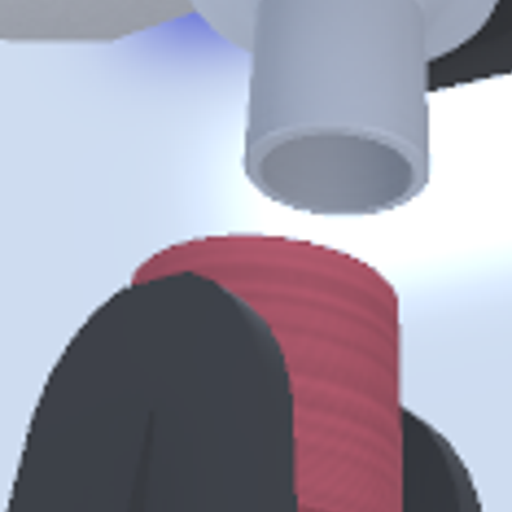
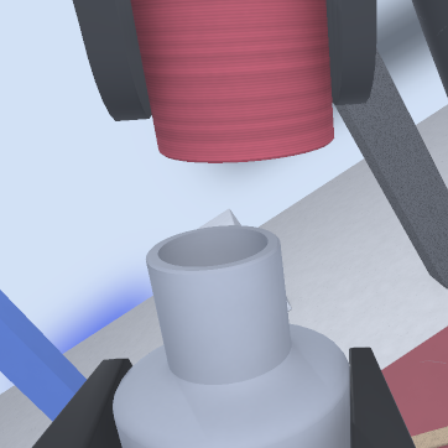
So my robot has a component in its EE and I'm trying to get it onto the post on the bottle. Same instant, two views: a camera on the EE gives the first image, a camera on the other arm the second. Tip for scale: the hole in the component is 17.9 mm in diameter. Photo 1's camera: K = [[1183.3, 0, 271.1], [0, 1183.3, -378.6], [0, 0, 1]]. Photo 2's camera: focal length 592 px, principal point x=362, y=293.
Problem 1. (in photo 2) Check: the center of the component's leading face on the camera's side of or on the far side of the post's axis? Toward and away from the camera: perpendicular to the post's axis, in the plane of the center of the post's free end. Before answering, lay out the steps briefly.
Photo 2: leading end at x=248, y=143, post at x=213, y=245
Photo 1: leading end at x=264, y=295, post at x=336, y=173
Let g be the gap along the axis, d the offset away from photo 2's camera, and s the offset to the right in photo 2
s ≈ 5.7 mm
In photo 2 it looks 11.4 mm out along the axis: 0.94 g + 0.33 d - 0.01 s = 11.4
In photo 1 it looks -5.3 mm across the axis (right is positive): -0.81 d - 0.58 s = -5.3
Solving: g = 11.3 mm, d = 2.5 mm
Answer: Far side
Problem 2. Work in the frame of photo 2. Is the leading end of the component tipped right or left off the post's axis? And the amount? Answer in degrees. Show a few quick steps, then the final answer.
Leading end at x=248, y=143
10 mm back along its center line: x=237, y=52
If it were straight, that would be at x=237, y=52
The difference has a component of 0.0 px left
At about 9.13 px/mm, that's 0.0 / 9.13 = 0.0 mm
Its back end leans asin(0.0 / 10) = 0° that way
Answer: 0°
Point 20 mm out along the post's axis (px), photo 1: x=331, y=448
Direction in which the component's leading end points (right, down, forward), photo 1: [0.06, -0.62, 0.78]
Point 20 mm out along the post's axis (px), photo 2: x=185, y=69
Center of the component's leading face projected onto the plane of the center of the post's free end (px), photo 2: x=259, y=234
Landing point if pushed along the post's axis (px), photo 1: x=273, y=151
